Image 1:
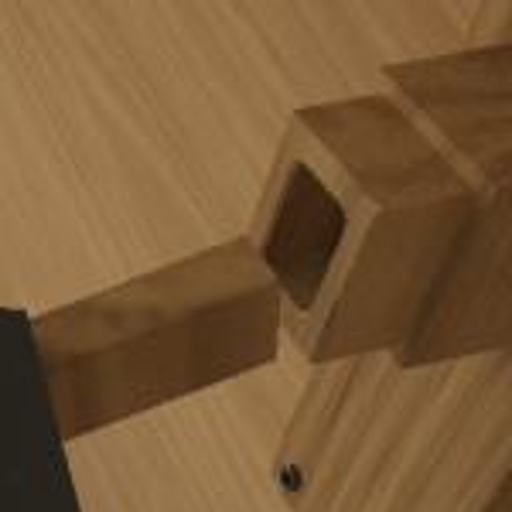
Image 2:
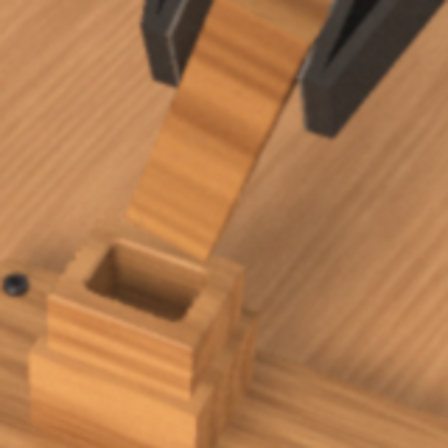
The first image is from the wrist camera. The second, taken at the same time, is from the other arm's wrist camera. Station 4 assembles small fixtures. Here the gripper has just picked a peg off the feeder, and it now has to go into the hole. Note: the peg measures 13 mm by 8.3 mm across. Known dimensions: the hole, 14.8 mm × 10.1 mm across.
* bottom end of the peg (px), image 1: (259, 298)
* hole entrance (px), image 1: (299, 240)
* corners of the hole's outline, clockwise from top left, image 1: (296, 158), (346, 217), (302, 319), (257, 260)
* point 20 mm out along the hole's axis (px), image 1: (133, 273)
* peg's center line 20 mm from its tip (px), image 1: (86, 366)
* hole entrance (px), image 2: (146, 279)
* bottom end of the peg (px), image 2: (176, 220)
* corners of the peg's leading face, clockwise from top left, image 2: (147, 178), (229, 223), (206, 263), (123, 218)
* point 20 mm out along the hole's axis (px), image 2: (149, 178)
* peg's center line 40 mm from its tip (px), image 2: (261, 31)
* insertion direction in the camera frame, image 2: [-0.04, 0.61, 0.79]
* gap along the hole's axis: 7 mm
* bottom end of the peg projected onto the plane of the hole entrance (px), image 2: (175, 256)
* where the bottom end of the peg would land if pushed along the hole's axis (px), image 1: (321, 285)
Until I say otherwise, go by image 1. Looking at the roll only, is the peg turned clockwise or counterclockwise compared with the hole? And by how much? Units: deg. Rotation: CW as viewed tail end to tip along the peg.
counterclockwise, 1°
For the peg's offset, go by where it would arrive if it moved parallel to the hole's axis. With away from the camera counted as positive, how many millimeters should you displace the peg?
3 mm
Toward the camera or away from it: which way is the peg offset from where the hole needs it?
Toward
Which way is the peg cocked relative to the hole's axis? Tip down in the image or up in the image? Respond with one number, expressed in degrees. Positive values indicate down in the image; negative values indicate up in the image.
-10
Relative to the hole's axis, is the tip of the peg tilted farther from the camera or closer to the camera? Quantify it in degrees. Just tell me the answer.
closer, 11°
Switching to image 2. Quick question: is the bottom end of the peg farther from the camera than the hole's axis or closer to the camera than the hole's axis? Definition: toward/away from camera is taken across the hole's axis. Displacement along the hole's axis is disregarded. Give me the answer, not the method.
farther
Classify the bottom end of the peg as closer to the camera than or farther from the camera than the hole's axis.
farther
